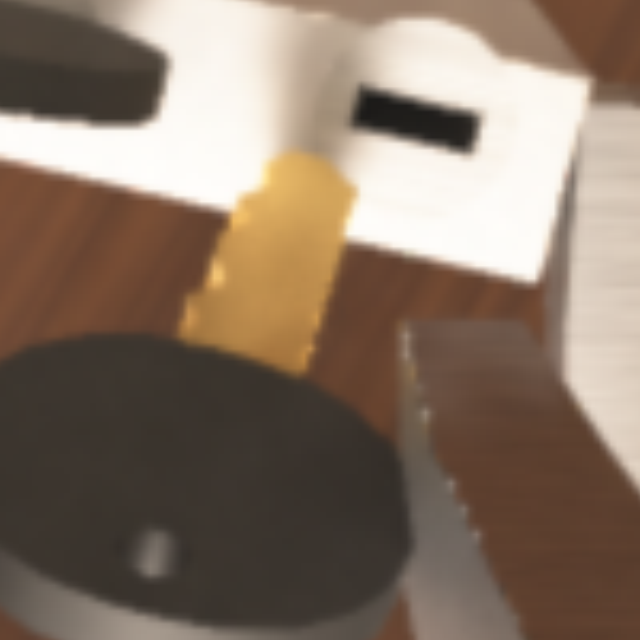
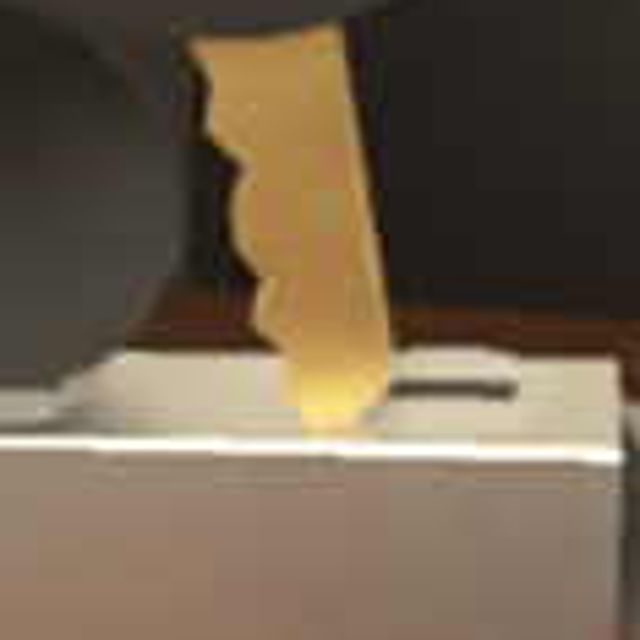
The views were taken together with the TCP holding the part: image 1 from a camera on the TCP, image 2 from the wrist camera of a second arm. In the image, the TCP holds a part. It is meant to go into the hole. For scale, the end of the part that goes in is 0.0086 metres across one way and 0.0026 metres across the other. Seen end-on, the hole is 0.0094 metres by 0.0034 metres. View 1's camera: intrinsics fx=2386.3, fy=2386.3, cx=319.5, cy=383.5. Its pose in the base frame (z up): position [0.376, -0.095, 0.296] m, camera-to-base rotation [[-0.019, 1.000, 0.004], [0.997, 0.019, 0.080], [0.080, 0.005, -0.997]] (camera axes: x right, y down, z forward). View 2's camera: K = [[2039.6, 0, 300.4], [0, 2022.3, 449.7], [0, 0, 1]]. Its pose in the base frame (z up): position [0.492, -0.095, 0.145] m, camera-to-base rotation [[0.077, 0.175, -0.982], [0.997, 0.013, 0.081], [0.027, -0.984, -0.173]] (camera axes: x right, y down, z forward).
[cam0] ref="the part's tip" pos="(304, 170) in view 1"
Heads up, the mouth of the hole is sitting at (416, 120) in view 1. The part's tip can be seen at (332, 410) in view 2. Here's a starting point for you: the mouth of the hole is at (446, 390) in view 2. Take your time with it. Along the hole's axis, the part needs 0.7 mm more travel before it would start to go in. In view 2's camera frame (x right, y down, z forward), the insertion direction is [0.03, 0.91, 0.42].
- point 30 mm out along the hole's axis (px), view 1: (432, 196)
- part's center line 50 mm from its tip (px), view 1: (152, 569)
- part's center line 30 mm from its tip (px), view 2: (254, 10)
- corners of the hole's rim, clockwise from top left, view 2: (378, 379), (516, 381), (515, 401), (374, 398)
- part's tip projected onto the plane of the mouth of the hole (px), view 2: (332, 419)
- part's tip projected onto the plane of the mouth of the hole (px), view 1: (304, 168)
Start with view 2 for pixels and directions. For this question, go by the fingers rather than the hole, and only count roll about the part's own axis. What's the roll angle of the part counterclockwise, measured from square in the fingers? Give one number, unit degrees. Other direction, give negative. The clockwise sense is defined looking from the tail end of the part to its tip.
-13
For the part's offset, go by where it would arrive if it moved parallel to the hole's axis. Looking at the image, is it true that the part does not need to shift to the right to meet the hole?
No
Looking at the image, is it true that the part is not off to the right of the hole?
Yes
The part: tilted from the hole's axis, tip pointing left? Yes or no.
no
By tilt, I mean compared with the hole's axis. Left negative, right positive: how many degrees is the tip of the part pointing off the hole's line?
6°
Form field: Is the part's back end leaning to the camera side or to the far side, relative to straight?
The back end leans 17° to the camera side.
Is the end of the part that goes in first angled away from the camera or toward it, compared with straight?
away
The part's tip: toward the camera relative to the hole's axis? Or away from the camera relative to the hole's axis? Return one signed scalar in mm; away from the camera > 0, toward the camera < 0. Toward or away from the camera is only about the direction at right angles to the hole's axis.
-4.6
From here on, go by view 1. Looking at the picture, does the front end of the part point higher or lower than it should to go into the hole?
higher
